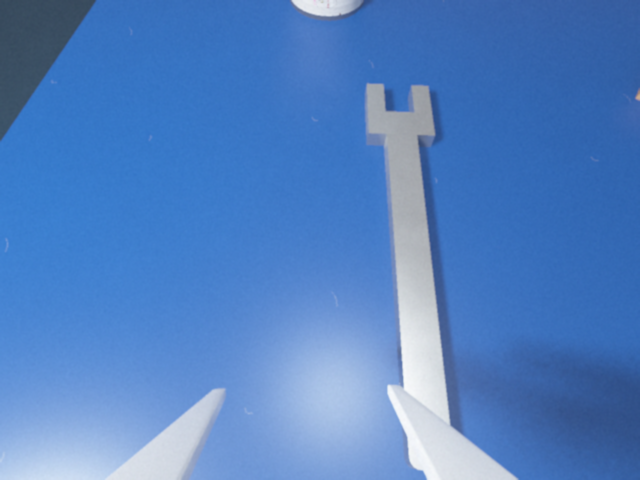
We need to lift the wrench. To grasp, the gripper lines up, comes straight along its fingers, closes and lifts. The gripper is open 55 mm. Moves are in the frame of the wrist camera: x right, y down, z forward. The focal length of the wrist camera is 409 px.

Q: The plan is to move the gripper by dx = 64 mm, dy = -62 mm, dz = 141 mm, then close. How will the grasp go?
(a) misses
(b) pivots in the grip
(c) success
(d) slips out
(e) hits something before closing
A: c

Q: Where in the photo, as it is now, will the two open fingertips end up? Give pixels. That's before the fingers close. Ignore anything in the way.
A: (367, 224) and (446, 224)

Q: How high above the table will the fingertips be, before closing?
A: 5 mm

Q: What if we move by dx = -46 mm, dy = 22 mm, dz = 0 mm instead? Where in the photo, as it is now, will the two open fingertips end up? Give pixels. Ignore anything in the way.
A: (89, 459) and (253, 454)

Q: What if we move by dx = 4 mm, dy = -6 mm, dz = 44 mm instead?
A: (256, 341) and (379, 339)
